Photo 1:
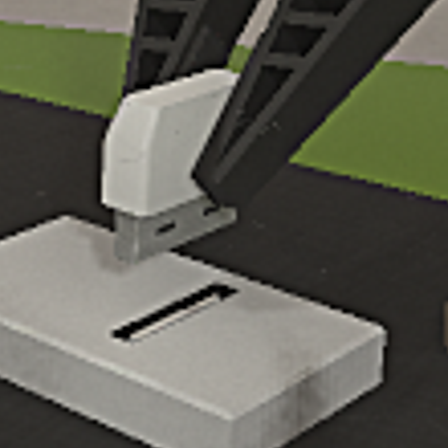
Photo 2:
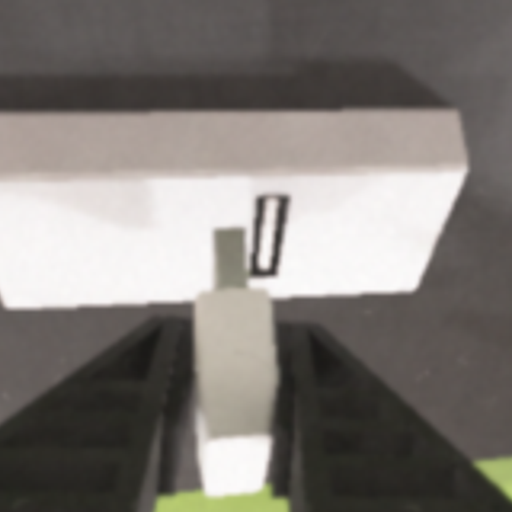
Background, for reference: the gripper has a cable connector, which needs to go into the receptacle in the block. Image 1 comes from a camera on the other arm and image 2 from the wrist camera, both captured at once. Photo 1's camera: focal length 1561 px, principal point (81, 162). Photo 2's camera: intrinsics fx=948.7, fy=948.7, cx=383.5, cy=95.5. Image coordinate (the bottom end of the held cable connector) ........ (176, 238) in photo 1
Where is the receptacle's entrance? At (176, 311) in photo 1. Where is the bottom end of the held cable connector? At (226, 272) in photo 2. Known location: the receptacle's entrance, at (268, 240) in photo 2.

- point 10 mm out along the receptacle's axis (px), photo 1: (179, 254)
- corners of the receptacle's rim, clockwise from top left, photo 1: (107, 334), (216, 281), (240, 290), (132, 344)
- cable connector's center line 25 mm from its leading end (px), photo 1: (188, 94)
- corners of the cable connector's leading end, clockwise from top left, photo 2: (211, 226), (246, 224), (239, 310), (210, 312)
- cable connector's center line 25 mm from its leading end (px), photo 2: (235, 457)
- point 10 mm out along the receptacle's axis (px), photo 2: (271, 302)
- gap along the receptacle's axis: 8.5 mm
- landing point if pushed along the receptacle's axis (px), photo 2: (225, 217)
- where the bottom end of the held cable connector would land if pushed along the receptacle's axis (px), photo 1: (174, 286)
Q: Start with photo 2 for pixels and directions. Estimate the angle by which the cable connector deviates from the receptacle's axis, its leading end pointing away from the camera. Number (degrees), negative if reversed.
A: 0
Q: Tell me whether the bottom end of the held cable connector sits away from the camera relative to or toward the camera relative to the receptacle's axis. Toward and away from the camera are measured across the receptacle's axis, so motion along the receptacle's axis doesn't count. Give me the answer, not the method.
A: toward
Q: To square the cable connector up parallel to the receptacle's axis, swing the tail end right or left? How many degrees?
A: left, 1 degree
